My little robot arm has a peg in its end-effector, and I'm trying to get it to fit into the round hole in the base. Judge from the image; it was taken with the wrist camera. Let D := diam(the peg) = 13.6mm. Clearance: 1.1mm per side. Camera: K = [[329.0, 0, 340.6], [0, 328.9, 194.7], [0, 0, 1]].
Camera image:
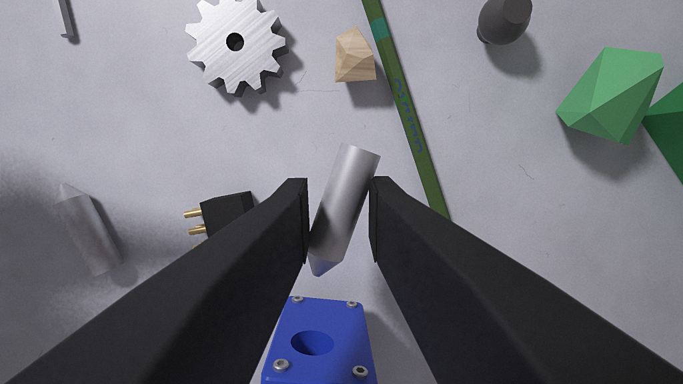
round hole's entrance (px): (312, 342)
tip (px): (316, 274)
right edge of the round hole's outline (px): (334, 344)
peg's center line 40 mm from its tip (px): (356, 162)
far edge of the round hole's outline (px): (313, 330)
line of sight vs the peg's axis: 69°
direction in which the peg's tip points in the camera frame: [-0.33, 0.94, 0.12]
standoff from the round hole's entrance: 27 mm
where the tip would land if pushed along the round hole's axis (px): (308, 349)
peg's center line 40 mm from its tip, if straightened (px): (328, 155)

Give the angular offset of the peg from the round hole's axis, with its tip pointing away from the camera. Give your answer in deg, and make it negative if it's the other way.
1

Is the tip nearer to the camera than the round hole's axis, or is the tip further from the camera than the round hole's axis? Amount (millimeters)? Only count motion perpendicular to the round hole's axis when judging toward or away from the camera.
nearer, 5 mm

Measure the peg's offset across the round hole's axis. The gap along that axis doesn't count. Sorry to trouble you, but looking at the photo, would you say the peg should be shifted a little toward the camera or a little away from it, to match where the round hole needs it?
away

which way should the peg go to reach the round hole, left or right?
right

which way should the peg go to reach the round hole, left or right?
right

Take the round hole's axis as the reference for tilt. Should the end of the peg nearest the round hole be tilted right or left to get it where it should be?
right

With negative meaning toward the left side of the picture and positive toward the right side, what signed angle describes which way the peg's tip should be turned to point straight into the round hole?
+13°
